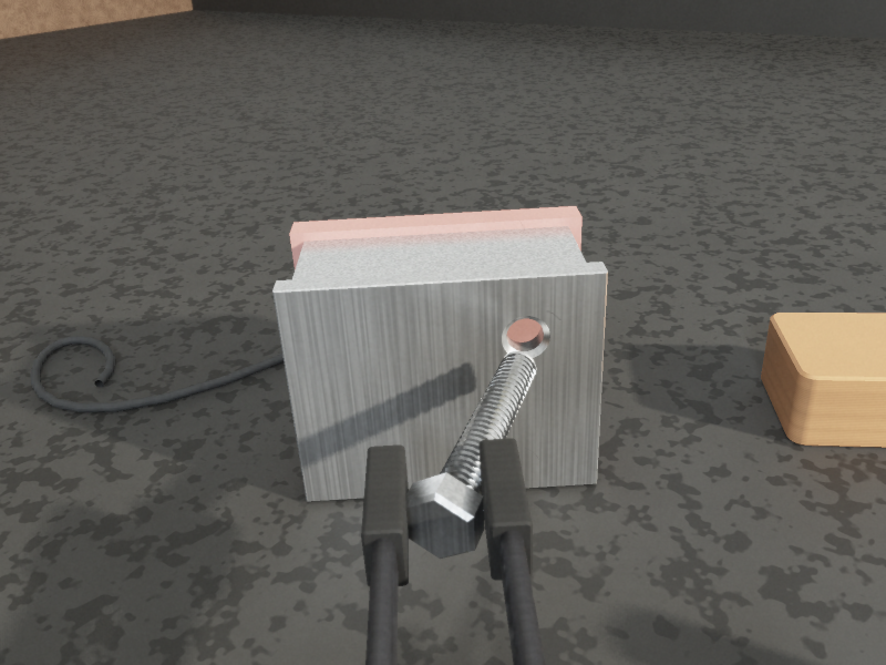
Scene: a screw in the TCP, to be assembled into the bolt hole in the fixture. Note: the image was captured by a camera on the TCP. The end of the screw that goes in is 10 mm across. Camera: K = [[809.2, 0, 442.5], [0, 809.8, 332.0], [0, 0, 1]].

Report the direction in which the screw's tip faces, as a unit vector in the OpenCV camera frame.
[0.33, -0.47, 0.82]

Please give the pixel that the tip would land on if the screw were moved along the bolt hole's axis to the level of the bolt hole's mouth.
[516, 351]

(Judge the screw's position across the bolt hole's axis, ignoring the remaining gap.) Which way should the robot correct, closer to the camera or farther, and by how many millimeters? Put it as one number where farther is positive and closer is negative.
-3.6 mm

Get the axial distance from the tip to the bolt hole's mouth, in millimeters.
7.8 mm

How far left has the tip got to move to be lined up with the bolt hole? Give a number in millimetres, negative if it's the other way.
-3.6

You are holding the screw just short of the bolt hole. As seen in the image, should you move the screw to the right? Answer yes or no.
Yes

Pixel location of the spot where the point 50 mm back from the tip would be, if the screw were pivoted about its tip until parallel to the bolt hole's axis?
[546, 481]

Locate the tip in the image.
[519, 365]

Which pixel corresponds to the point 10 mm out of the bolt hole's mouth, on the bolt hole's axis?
[530, 355]

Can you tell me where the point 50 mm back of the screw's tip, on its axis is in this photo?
[461, 479]

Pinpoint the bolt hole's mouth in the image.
[525, 337]

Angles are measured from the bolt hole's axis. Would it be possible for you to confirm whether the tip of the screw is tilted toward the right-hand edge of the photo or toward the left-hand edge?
It is tilted toward the right-hand edge.

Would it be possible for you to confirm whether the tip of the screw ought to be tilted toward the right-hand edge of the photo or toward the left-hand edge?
It ought to be tilted toward the left-hand edge.
